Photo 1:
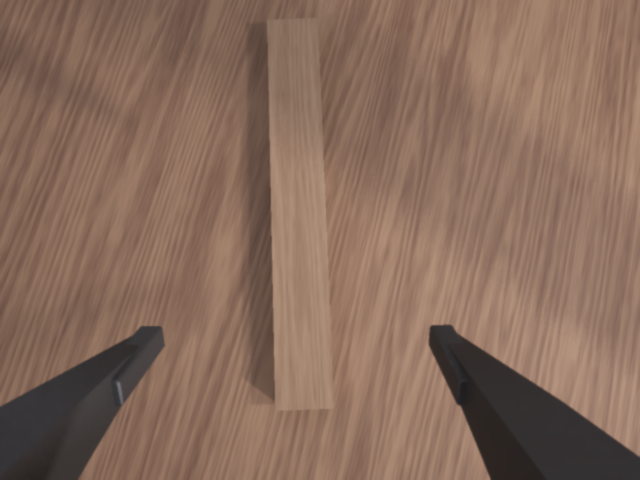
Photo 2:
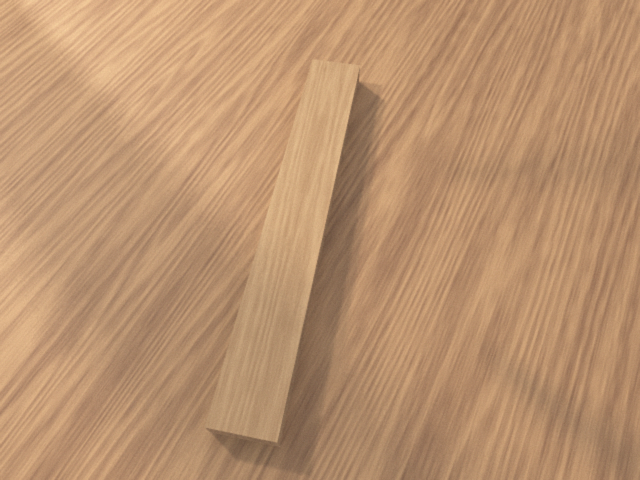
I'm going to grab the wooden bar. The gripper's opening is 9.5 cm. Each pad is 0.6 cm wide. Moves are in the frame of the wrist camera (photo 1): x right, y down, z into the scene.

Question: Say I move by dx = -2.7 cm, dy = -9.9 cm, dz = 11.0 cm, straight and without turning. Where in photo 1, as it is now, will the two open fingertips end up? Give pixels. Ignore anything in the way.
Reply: (189, 139) and (337, 138)

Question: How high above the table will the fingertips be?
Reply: 1.7 cm

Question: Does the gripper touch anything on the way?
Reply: No.

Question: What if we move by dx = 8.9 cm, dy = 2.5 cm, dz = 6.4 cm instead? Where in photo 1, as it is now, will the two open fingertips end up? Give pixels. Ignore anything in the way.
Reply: (383, 354) and (565, 353)

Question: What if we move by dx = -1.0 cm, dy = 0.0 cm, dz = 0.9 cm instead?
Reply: (147, 330) and (397, 329)

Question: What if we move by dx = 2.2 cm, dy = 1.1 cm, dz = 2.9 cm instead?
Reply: (242, 345) and (461, 344)

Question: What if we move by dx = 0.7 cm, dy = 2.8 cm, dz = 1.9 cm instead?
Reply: (200, 392) and (432, 392)

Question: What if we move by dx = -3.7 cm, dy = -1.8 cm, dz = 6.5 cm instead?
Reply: (143, 271) and (324, 270)

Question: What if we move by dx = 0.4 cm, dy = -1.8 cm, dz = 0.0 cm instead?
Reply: (176, 286) and (440, 284)

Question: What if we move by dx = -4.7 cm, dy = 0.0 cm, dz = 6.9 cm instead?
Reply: (127, 304) and (304, 303)
